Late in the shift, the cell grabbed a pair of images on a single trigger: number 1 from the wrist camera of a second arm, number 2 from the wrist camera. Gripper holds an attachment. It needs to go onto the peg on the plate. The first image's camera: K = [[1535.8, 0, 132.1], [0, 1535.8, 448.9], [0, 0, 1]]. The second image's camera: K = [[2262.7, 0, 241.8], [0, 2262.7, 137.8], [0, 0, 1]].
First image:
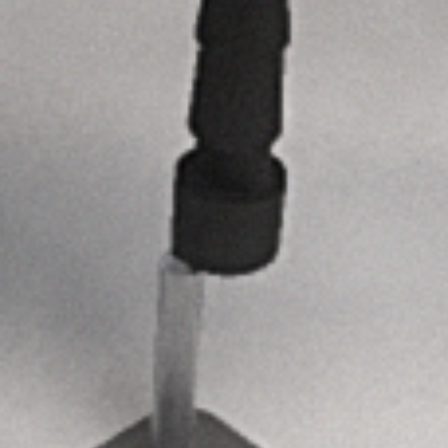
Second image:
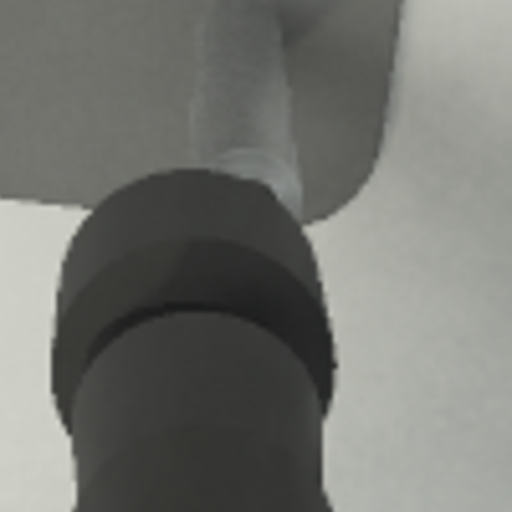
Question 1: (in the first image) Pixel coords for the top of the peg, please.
[184, 253]
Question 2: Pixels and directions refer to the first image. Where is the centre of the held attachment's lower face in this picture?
[224, 244]
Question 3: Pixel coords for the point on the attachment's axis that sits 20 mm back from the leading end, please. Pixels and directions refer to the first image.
[232, 155]
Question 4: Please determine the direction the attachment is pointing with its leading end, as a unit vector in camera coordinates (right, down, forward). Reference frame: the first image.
[-0.03, 0.73, 0.69]
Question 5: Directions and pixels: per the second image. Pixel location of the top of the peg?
[246, 208]
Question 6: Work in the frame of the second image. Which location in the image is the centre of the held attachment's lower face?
[189, 292]
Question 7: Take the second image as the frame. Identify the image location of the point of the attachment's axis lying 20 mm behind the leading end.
[194, 392]
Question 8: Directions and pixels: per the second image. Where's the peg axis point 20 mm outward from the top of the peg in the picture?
[250, 293]
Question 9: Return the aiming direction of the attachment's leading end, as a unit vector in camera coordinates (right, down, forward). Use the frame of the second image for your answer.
[-0.04, -0.29, 0.95]
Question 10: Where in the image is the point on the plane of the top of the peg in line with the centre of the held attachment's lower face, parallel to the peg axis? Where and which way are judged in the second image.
[189, 290]
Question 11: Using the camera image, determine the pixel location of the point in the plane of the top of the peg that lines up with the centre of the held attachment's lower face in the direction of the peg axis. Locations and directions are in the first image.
[224, 246]
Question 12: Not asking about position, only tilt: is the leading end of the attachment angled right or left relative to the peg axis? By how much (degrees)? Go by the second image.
1.5° left
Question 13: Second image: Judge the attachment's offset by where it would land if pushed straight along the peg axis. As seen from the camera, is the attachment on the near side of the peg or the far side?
far
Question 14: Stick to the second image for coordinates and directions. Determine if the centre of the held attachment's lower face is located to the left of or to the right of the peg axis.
Left
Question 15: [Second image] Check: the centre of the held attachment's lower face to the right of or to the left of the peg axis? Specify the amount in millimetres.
5 mm left
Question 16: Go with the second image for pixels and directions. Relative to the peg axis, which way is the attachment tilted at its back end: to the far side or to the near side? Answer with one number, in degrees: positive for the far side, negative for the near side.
1.5
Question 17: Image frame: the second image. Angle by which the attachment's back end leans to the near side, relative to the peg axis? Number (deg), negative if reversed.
-1.5
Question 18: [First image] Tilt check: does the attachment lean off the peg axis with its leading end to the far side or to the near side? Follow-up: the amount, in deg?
2.1° to the near side
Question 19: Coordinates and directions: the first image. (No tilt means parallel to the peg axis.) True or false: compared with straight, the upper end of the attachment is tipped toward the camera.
False
